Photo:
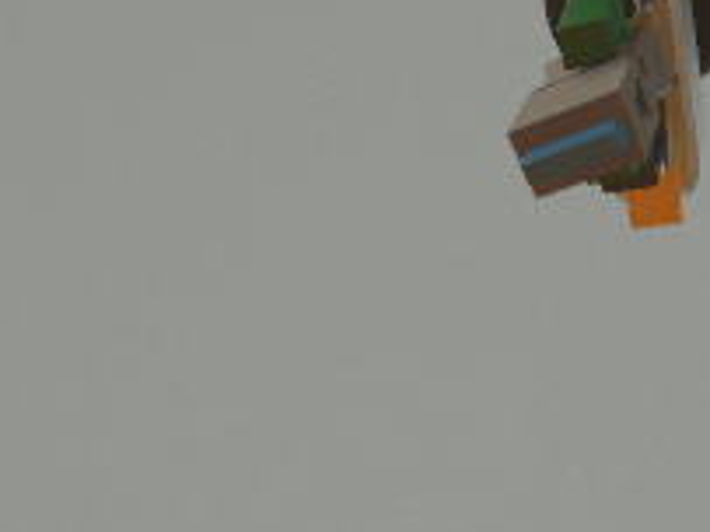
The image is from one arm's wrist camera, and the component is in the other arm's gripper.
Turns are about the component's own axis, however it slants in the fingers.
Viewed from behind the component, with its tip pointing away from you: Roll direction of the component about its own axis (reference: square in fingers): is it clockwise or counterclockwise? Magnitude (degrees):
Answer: clockwise, 11.8°
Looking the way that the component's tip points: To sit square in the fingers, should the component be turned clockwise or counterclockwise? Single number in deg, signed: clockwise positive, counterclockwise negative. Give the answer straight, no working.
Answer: -11.8
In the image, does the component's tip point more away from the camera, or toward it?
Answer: toward
